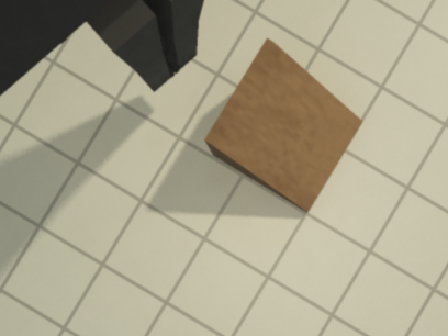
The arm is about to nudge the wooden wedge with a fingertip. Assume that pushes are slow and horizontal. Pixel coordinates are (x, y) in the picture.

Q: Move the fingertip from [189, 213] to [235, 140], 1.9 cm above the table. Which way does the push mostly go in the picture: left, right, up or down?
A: up

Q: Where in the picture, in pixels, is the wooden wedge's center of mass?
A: [275, 125]

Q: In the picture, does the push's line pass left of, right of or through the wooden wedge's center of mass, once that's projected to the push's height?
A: Left of it

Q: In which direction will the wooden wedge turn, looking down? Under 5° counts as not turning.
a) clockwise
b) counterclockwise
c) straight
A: a
